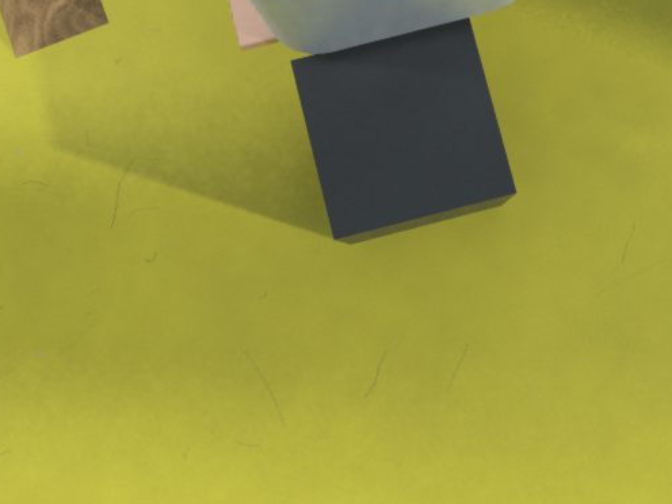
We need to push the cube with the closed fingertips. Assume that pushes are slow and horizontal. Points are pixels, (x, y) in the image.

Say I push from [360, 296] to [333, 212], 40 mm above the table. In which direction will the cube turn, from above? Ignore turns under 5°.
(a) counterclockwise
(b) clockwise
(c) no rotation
b
